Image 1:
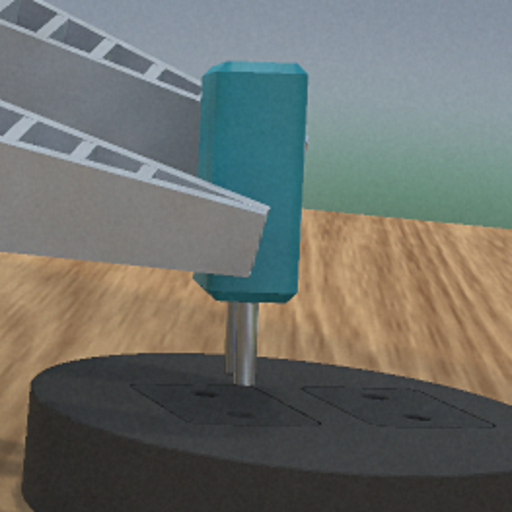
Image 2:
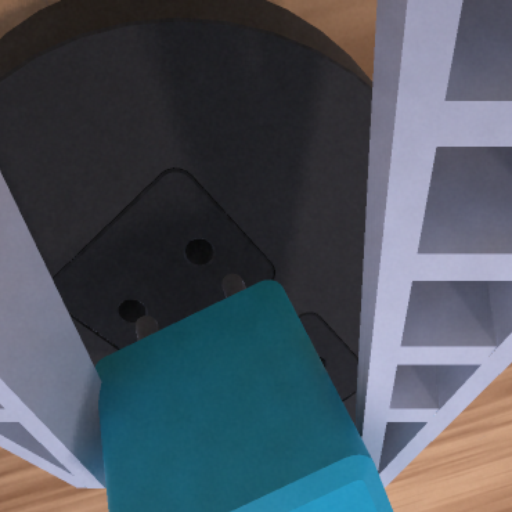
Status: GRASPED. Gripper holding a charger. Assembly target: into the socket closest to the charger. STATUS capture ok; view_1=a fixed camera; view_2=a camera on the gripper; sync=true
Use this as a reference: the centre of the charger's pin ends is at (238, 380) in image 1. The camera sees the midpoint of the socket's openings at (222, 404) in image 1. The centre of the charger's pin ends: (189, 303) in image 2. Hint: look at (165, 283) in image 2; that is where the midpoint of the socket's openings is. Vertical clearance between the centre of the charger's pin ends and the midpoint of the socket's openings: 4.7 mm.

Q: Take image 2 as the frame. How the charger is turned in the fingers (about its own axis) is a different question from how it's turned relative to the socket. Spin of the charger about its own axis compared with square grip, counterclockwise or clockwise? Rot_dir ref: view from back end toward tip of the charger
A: counterclockwise

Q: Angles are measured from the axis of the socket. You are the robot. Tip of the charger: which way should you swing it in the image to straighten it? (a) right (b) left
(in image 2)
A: a

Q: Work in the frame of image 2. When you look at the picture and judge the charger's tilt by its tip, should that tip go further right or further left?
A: The tip should go further right.

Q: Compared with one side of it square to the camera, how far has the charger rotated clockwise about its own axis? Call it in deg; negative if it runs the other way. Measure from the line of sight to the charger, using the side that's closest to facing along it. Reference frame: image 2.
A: -13

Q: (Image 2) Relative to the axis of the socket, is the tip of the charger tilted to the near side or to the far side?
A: far side

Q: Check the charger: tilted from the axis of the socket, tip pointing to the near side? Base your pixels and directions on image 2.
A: no

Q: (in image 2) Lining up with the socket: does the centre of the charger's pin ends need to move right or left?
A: left

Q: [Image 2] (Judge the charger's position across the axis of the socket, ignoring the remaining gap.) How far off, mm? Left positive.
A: -3.9 mm

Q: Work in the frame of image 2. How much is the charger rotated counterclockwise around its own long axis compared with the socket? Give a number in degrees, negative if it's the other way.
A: -17

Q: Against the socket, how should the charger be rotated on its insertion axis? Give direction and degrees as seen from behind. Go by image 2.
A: Anticlockwise 17°

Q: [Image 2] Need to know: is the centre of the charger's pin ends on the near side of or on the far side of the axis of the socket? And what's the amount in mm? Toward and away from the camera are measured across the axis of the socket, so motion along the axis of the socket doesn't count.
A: 2.0 mm to the far side

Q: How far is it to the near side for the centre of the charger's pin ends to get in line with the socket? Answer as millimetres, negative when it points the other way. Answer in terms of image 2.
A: 2.0
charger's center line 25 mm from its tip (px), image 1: (244, 261)
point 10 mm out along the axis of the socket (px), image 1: (227, 357)
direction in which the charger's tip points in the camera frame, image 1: [-0.03, 0.99, 0.11]
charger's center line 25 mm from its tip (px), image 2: (211, 377)
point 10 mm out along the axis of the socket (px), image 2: (169, 312)
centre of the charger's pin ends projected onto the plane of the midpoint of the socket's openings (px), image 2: (186, 290)
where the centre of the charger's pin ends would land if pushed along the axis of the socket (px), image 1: (236, 402)

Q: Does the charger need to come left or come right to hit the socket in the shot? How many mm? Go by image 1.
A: Left, 2.8 mm

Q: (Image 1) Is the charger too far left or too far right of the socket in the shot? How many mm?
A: Right, 2.8 mm
